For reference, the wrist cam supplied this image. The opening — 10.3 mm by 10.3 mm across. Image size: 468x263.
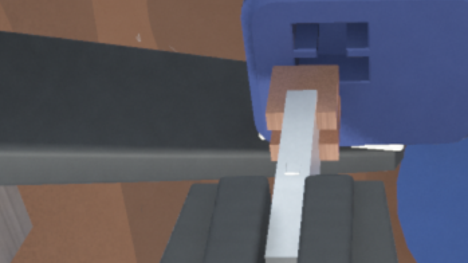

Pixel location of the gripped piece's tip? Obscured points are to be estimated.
x=308, y=88

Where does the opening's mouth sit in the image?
x=331, y=54

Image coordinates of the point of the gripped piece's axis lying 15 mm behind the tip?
x=299, y=168

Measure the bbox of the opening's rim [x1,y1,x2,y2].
[292, 23, 368, 83]

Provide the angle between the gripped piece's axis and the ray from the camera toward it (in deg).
42.7

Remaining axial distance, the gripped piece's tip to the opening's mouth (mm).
1.0 mm

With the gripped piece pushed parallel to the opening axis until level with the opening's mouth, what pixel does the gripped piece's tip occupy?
x=308, y=83

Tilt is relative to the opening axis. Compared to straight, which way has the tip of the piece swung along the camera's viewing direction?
Toward the camera

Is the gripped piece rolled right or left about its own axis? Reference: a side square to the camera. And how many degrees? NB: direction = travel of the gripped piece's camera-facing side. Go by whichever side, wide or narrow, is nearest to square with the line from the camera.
7.8 degrees left

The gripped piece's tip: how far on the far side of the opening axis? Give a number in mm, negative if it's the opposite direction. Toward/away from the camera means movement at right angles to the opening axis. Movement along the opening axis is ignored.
5.6
